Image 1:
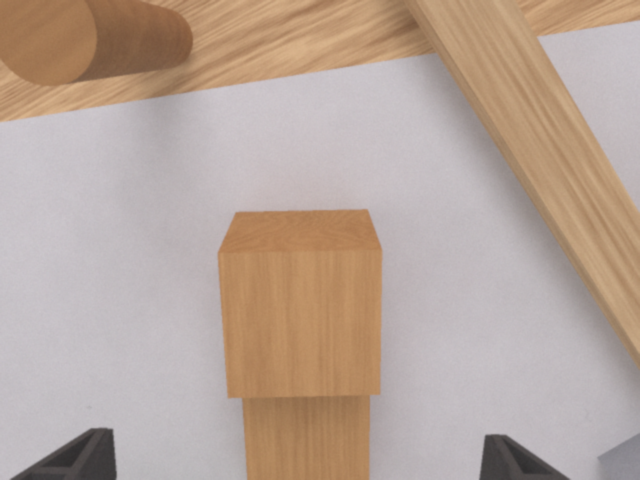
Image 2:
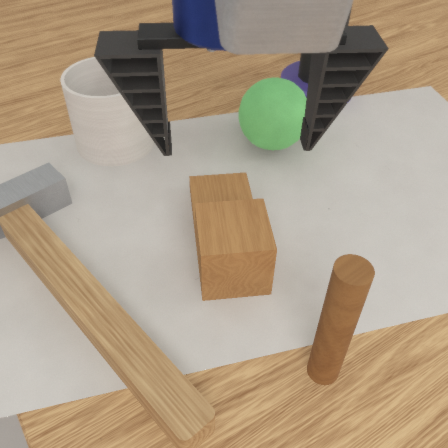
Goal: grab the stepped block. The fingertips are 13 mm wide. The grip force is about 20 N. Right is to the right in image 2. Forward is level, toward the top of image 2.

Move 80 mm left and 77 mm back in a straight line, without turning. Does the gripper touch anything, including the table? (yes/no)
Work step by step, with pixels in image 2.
Path of the gripper's tip: (237, 147) to (87, 233)
Height above the table: 128 mm to 128 mm
Nothing is in the way.
Answer: no
